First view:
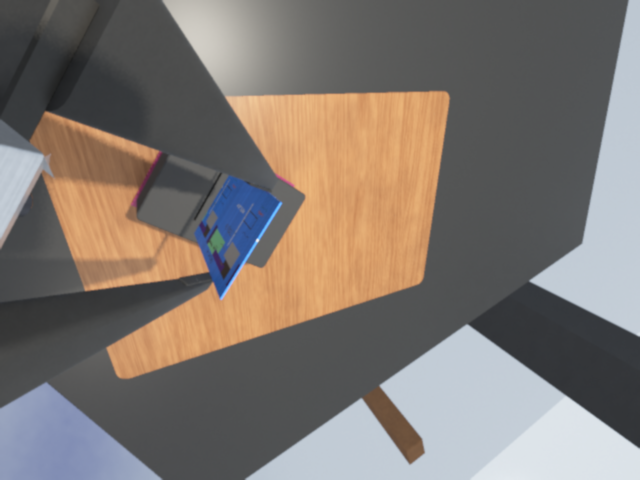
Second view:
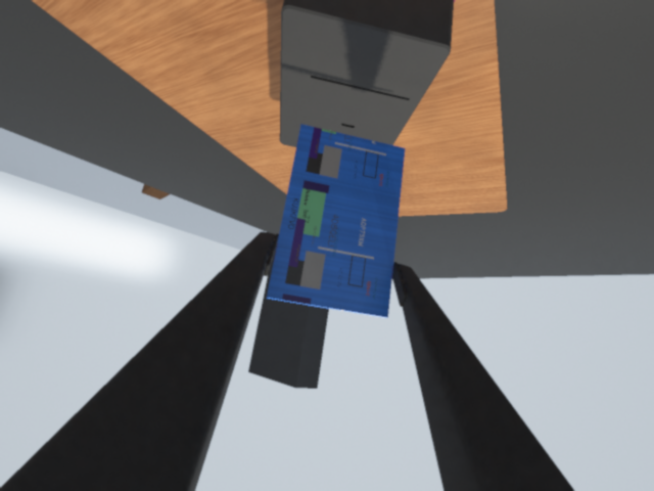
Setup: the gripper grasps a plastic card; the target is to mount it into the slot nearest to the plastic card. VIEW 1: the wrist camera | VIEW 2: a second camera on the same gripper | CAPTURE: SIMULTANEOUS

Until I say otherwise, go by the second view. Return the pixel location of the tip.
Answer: (353, 136)

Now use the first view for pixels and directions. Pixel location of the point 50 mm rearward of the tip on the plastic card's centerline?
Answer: (232, 225)

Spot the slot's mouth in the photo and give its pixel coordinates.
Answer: (211, 189)

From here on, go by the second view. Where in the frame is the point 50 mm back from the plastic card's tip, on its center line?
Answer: (340, 230)

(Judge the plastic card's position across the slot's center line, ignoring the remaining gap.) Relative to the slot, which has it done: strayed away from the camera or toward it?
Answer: toward

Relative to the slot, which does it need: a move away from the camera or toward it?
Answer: away

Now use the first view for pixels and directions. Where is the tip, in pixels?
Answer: (214, 199)

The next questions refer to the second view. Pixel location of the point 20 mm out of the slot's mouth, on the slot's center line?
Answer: (356, 120)

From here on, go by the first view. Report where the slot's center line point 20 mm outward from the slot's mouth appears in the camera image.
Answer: (216, 197)

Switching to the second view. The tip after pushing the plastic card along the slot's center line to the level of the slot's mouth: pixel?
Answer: (361, 82)

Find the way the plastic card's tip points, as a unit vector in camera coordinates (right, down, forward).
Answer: [0.15, -0.95, 0.26]

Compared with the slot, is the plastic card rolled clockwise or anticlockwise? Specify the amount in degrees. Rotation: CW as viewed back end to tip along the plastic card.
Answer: clockwise, 1°

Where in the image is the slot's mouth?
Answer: (360, 88)

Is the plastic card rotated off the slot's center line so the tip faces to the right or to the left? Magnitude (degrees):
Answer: 0°

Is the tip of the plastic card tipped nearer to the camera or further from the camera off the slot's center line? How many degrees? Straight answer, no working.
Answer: 0°

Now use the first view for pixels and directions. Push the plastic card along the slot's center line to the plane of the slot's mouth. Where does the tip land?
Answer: (206, 187)

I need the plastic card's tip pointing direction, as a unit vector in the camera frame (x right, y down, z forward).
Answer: [-0.45, -0.38, 0.81]
